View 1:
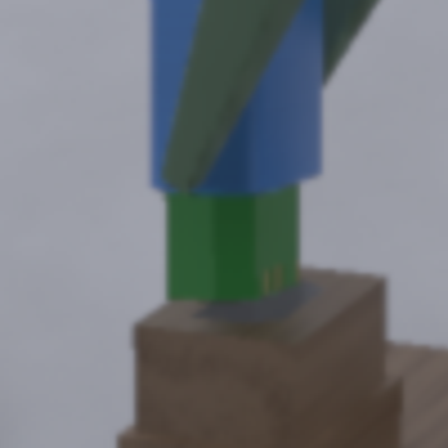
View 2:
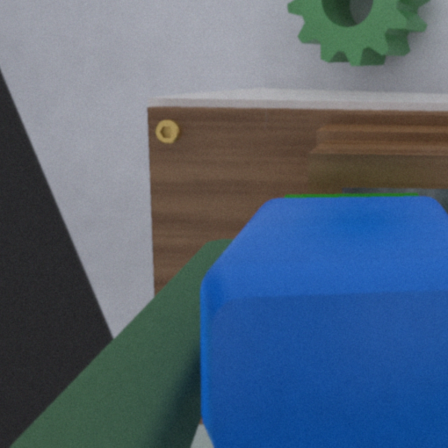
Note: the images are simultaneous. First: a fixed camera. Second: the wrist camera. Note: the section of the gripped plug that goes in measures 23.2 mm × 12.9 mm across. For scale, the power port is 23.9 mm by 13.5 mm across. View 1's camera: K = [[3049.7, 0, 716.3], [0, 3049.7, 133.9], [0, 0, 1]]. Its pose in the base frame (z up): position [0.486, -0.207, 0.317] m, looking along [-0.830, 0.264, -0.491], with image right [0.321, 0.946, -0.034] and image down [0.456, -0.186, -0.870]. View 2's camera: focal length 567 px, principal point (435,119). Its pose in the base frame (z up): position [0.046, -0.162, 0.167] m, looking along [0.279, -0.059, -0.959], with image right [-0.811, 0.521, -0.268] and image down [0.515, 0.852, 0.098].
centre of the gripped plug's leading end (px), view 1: (238,290)
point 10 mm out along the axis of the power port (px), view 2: (403,240)
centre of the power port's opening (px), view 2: (405,223)
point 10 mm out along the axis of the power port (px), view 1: (263,236)
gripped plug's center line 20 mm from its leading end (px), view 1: (237,157)
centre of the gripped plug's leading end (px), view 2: (352,229)
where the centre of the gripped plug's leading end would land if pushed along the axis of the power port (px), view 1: (238,316)

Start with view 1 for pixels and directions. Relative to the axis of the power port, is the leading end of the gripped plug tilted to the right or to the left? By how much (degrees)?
0 deg
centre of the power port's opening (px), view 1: (263,299)
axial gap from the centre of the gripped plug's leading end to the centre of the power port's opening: 4.1 mm

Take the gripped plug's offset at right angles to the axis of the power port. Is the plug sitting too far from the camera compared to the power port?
No

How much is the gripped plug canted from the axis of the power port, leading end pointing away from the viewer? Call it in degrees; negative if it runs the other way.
-9

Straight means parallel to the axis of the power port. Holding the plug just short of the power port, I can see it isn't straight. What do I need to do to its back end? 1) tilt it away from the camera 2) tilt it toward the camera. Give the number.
2

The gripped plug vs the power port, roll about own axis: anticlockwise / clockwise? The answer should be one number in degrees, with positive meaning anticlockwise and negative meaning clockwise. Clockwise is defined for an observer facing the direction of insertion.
0
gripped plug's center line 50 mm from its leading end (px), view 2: (350,357)
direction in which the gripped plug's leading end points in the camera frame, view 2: [-0.14, -0.05, 0.99]
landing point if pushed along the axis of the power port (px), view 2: (355,222)

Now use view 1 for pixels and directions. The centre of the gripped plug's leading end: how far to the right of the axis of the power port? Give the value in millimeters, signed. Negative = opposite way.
-3.8

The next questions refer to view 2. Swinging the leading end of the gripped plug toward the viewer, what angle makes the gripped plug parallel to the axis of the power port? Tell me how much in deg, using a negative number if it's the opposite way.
6

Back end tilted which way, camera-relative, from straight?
Toward the camera.

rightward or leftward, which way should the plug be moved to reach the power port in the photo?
rightward

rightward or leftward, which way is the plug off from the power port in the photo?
leftward
